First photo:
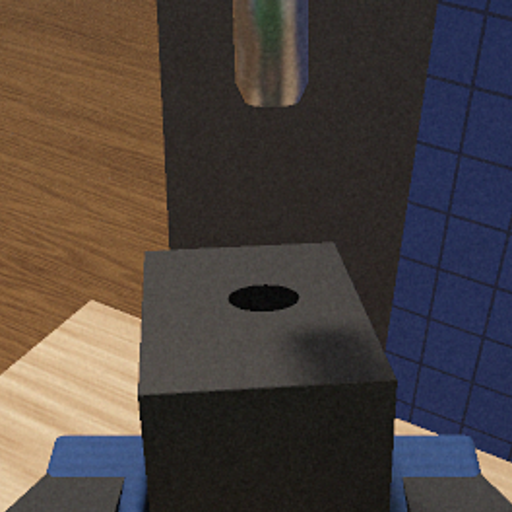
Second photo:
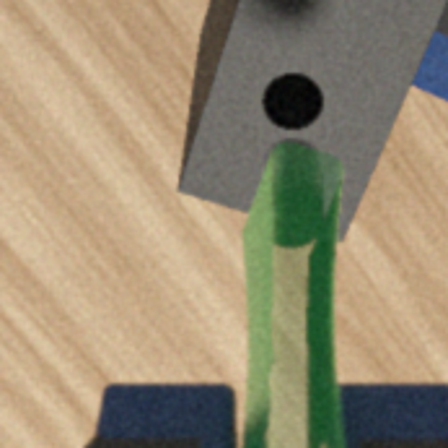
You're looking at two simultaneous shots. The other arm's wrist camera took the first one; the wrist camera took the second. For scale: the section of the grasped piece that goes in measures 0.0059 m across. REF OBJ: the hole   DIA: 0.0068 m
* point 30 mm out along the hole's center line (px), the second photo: (291, 249)
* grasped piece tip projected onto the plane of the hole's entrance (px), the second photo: (293, 78)
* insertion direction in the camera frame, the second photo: [0.02, -0.66, 0.75]
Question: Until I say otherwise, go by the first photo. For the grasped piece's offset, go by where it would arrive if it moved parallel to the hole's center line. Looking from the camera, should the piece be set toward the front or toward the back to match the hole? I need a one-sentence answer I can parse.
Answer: It should be set toward the back.
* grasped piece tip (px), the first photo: (272, 101)
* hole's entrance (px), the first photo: (263, 297)
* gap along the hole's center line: 17.9 mm
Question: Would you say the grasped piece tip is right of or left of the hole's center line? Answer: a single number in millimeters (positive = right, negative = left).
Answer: 1.1
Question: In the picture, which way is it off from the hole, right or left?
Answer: right
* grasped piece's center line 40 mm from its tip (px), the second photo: (289, 422)
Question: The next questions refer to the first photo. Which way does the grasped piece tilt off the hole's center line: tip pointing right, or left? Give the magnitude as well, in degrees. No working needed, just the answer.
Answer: 0°
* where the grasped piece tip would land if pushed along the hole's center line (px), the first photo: (275, 307)
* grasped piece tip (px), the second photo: (292, 158)
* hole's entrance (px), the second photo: (292, 102)
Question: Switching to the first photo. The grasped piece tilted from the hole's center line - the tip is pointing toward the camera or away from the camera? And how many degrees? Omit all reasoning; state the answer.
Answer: 0°
